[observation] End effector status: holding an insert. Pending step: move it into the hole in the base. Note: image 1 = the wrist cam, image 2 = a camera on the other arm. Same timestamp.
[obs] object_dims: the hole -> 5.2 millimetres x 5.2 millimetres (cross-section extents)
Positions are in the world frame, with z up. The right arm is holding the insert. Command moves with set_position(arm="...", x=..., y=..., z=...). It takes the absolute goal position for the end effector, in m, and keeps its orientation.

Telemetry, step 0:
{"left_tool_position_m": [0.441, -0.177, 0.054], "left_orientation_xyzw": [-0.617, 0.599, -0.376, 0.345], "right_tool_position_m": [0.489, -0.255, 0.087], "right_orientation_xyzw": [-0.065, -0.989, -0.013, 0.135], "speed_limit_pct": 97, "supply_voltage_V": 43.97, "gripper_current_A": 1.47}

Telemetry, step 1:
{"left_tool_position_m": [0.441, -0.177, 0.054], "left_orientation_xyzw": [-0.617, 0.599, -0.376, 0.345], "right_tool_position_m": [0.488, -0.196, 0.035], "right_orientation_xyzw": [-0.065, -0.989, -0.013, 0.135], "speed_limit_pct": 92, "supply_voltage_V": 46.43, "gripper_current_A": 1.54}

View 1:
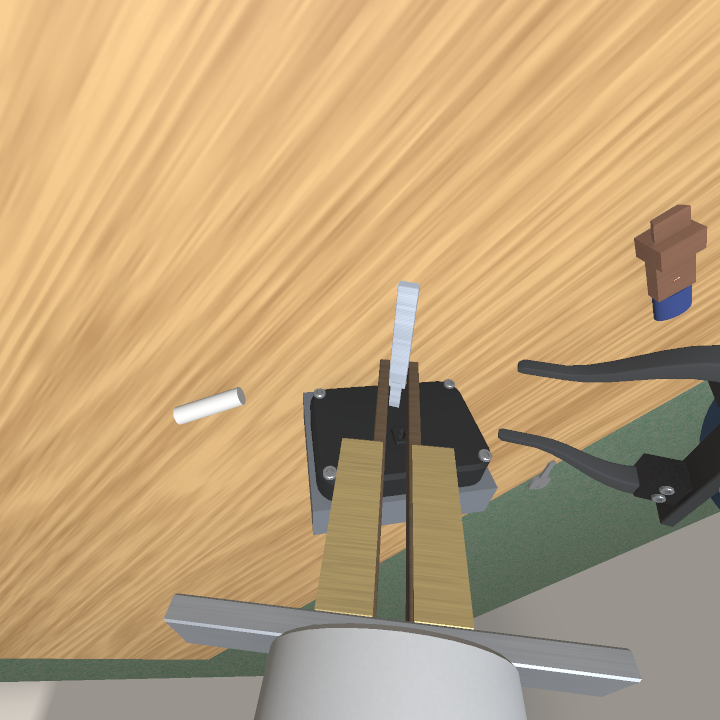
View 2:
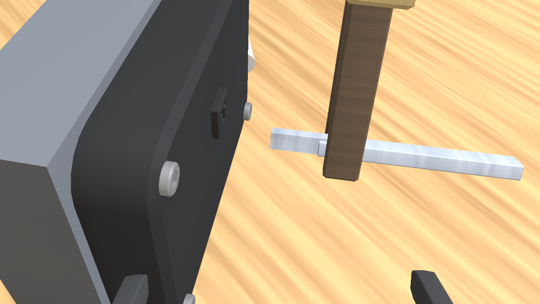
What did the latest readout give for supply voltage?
46.43 V

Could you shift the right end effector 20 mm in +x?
set_position(arm="right", x=0.508, y=-0.196, z=0.035)
